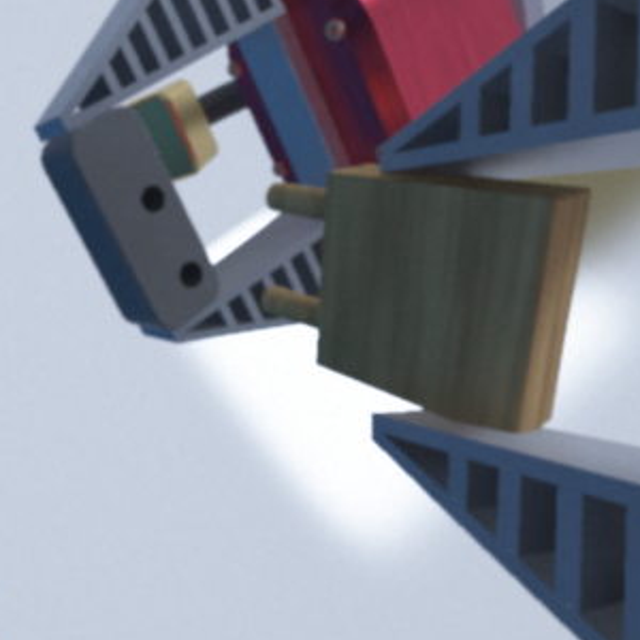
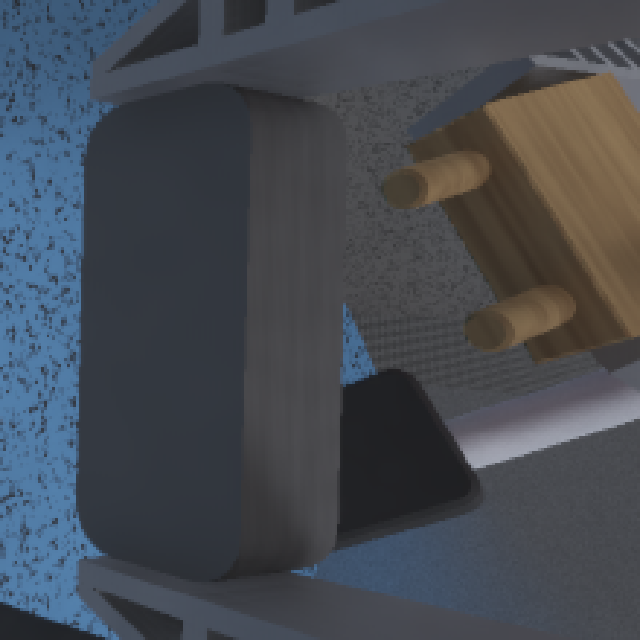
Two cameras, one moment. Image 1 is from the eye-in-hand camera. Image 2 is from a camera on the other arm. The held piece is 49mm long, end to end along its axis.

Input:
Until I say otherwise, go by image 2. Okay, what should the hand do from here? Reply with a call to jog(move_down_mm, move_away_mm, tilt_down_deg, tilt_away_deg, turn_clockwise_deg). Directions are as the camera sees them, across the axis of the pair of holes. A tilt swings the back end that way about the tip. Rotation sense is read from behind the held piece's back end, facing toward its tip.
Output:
jog(3.6, -0.3, 15, -1, -21)

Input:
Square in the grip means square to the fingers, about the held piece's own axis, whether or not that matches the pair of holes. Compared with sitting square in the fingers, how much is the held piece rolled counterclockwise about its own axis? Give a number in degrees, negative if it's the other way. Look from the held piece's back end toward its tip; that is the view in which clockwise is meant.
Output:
14
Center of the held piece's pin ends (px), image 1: [271, 248]
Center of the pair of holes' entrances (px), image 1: [172, 237]
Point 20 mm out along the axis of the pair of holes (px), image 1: [226, 234]
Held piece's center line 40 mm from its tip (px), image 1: [487, 303]
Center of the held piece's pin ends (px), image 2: [442, 259]
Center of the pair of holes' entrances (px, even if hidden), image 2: [283, 277]
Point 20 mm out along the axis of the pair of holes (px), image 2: [388, 284]
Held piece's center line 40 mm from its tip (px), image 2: [604, 201]
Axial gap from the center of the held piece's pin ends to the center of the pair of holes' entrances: 31.3 mm
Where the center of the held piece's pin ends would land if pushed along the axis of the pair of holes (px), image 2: [285, 245]
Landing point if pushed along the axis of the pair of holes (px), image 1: [179, 250]
